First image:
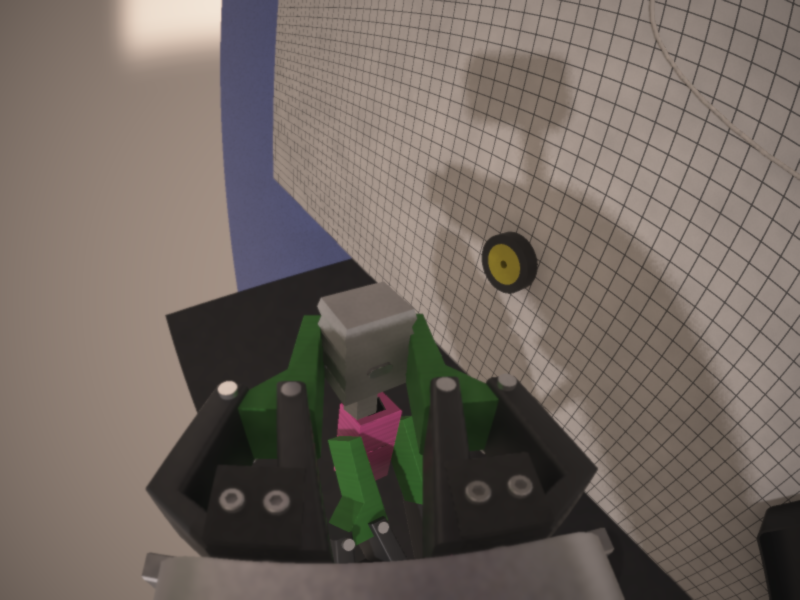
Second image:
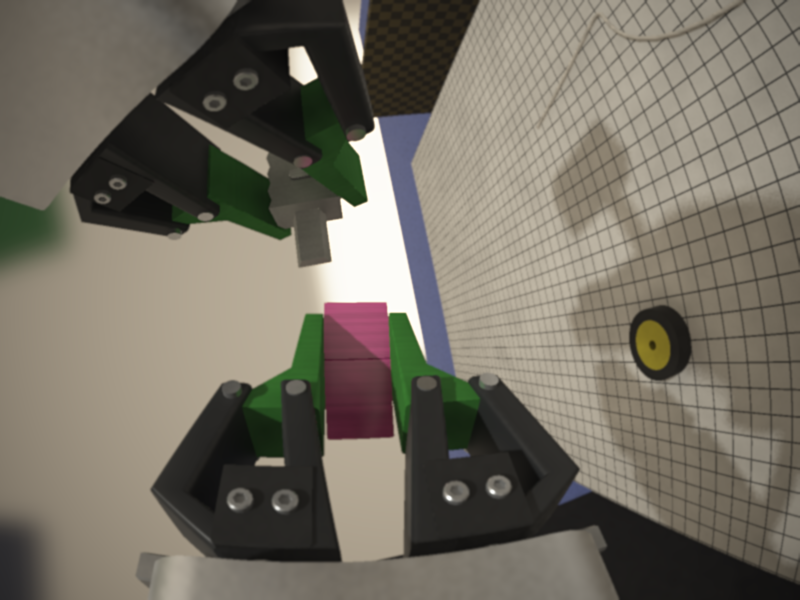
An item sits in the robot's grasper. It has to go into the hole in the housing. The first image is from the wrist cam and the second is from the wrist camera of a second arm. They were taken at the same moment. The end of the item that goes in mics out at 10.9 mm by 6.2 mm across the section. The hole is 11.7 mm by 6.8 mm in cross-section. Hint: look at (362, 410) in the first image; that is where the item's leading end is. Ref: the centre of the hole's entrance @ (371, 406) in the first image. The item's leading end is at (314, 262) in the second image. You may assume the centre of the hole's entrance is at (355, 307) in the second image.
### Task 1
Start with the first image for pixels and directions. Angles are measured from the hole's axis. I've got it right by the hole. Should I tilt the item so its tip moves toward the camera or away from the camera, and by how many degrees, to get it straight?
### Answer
Tip toward the camera, 7.7°

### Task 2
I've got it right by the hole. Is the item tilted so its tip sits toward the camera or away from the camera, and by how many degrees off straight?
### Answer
Tip away from the camera, 7.7°

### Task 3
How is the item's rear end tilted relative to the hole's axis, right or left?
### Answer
Left

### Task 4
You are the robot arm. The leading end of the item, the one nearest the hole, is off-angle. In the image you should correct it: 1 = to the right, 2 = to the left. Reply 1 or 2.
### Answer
2

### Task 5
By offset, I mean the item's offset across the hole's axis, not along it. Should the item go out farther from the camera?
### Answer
Yes

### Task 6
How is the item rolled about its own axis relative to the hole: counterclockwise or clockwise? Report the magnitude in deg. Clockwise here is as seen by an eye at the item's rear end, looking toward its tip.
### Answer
Clockwise, 3.4°

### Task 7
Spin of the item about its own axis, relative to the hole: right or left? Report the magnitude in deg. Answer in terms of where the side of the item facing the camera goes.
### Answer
Left, 3.4°
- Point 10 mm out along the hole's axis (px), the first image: (374, 387)
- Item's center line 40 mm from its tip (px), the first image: (366, 314)
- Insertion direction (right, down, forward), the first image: [-0.16, 0.89, 0.43]
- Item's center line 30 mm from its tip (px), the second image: (304, 177)
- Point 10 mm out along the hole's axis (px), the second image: (354, 278)
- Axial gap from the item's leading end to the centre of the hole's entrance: 11.7 mm
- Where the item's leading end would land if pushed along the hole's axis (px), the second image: (313, 299)
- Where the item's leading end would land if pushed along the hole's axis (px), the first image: (358, 434)
